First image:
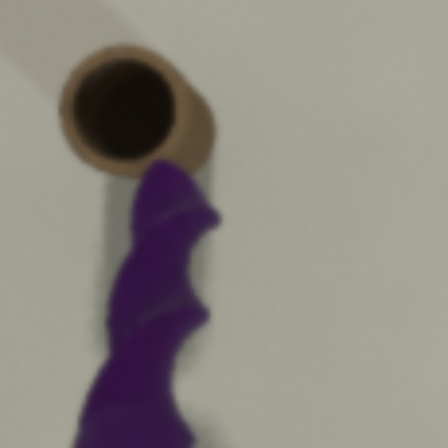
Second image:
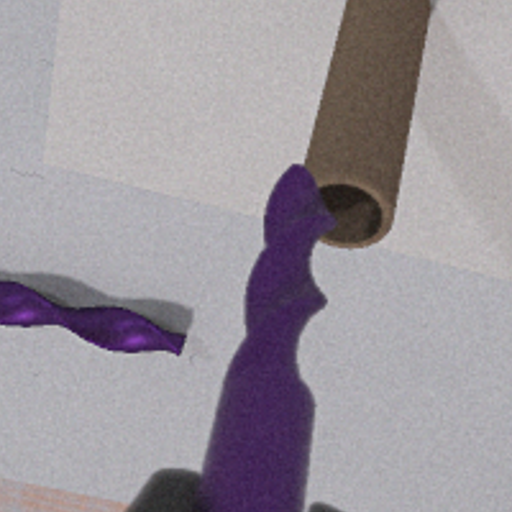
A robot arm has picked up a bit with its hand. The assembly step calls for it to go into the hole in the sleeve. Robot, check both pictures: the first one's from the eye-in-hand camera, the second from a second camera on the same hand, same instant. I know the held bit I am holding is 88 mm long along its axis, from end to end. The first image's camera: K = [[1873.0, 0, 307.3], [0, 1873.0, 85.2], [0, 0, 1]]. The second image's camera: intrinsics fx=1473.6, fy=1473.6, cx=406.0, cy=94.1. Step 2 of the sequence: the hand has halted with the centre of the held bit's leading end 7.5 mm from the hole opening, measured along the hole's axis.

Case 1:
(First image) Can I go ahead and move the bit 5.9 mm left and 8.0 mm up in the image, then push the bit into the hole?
Not yet. Tilt the bit's tail end 21° up in the image, pivoting on its leading end. Then make that move, and slide it straight in.
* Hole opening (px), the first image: [124, 110]
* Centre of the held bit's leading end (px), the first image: [180, 194]
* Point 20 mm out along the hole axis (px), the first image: [99, 96]
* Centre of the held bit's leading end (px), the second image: [304, 194]
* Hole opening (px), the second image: [343, 214]
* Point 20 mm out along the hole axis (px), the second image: [317, 333]
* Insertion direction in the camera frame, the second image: [0.11, -0.61, 0.79]
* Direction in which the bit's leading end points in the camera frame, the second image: [0.00, -0.30, 0.95]
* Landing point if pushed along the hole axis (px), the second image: [315, 153]
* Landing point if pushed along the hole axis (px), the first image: [186, 195]
